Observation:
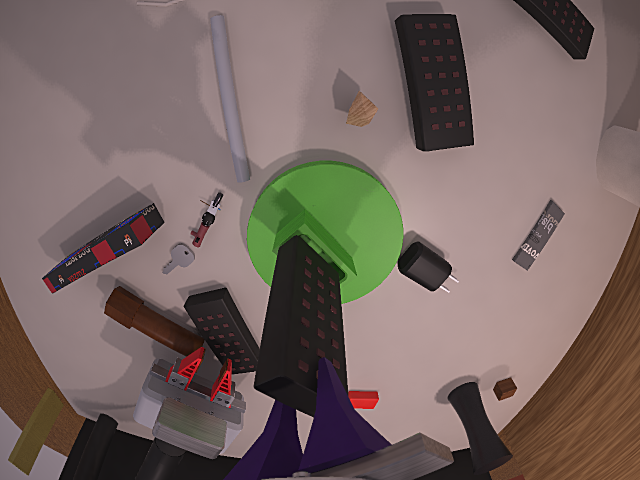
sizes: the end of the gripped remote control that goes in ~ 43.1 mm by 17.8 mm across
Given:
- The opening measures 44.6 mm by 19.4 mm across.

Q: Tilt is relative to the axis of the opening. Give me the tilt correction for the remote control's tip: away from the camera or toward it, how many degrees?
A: Away from the camera, 6°
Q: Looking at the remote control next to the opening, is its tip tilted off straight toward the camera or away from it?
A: Its tip is tilted off toward the camera.
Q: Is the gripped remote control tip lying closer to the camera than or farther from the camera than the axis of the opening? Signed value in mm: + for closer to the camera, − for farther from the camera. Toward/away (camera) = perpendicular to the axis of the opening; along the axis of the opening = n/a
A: +5.0
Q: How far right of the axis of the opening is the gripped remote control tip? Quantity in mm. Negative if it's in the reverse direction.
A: -4.2
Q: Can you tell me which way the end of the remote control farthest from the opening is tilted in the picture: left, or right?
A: Left
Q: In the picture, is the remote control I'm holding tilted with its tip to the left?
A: No
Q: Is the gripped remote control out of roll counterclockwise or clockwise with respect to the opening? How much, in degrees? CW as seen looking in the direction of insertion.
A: Clockwise, 1°
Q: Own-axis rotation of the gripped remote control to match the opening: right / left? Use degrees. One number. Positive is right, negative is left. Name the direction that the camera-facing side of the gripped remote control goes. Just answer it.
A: -1
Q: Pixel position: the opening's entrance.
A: (316, 264)
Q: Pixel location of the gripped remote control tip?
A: (309, 262)
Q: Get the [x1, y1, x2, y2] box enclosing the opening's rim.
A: [282, 233, 347, 291]
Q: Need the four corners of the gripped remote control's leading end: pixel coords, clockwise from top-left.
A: (277, 248), (297, 234), (339, 274), (320, 286)
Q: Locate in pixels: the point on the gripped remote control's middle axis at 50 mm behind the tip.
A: (307, 318)
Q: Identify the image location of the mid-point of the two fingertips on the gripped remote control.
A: (305, 370)
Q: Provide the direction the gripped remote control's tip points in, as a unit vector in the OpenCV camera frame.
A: [0.00, -0.53, 0.85]
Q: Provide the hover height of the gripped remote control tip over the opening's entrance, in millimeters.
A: 5.2 mm
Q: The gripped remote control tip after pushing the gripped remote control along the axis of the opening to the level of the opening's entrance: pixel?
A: (309, 258)
